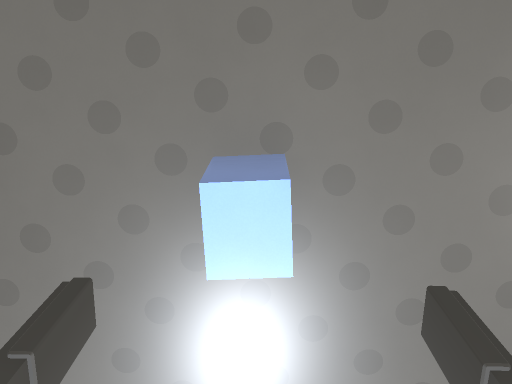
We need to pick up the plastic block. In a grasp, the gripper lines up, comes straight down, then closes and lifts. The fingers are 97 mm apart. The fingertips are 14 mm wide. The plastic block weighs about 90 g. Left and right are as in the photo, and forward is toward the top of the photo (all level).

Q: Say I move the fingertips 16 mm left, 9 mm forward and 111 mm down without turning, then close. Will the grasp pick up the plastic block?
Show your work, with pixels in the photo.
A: Open fingertips: (136, 181) and (323, 185)
Their height above the table: 14 mm
Way in: clear.
The fingers overlap it by 44 mm from their tips.
Width at the pads: 39 mm
Once gripped, the pads press on it head-on.
Weight: about 90 g
Center of mass: (249, 211), 10 mm horizontally from the middle of where it's gripped
The pads can hold that.
Answer: Yes

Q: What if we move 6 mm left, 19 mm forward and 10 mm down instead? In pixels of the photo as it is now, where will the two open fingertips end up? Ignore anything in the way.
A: (81, 230) and (397, 237)

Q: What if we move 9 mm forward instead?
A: (92, 273) and (426, 281)

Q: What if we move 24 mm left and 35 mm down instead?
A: (63, 255) and (326, 261)

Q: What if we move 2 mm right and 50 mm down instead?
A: (144, 240) and (387, 246)

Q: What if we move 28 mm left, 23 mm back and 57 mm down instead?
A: (81, 285) and (308, 290)
